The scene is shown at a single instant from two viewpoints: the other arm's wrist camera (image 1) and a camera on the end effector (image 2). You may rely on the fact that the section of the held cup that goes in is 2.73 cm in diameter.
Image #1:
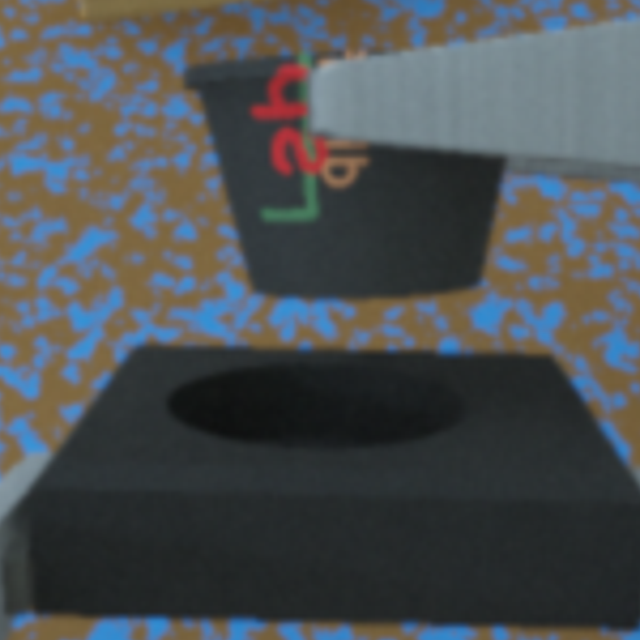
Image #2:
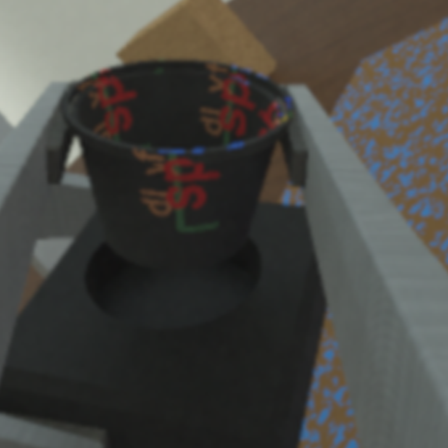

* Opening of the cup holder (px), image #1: x=317, y=401
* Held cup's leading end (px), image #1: x=366, y=286
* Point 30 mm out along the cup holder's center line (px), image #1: x=322, y=147
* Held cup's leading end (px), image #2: x=175, y=225
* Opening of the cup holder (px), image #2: x=173, y=265
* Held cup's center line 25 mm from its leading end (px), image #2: x=177, y=103
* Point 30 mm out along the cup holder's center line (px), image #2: x=160, y=131
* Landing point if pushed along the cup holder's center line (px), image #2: x=181, y=285
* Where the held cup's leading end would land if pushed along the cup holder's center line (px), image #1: x=363, y=394
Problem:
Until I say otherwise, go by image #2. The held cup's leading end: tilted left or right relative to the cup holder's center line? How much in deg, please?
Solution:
Left, 6°
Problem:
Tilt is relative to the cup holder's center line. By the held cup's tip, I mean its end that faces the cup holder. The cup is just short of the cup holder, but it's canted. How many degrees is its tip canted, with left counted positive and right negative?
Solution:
+6°
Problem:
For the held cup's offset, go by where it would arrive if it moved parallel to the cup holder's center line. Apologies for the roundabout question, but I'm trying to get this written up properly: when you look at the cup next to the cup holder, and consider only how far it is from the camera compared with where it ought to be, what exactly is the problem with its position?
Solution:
It's too close to the camera
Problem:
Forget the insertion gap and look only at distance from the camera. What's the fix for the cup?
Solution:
Move it away from the camera.
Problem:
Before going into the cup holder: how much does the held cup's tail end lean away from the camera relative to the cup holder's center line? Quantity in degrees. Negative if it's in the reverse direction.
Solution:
1
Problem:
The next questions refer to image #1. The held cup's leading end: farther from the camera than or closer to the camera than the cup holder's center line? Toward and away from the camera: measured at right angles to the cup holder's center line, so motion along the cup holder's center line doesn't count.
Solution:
Farther
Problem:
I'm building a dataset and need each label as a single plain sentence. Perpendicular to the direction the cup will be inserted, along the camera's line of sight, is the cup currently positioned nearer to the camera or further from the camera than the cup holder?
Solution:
It is positioned further from the camera.
